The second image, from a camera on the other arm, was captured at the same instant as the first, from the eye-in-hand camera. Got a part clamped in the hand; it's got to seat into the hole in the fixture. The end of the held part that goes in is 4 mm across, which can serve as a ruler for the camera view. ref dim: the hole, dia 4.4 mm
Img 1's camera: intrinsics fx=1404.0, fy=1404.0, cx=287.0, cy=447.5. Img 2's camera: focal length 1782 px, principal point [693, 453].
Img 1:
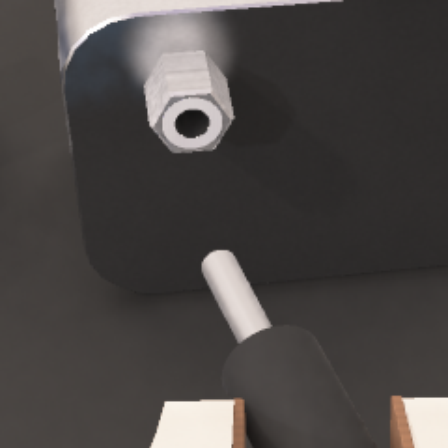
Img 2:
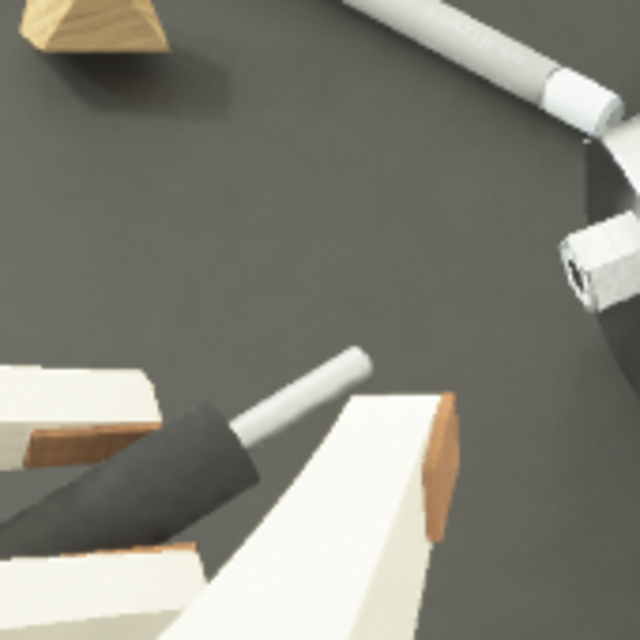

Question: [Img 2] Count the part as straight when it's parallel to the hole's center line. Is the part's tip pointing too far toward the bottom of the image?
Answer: No
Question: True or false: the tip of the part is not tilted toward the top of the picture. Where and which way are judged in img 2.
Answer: False
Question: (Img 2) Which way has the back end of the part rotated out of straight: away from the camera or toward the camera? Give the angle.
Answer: Toward the camera, 8.1°
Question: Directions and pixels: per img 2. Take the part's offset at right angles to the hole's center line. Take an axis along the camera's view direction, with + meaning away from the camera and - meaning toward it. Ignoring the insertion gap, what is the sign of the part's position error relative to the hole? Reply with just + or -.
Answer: -
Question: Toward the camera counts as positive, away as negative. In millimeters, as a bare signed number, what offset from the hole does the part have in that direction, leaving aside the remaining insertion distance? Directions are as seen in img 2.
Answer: 1
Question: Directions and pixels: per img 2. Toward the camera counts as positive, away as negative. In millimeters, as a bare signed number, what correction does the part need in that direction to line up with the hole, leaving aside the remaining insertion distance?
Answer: -1
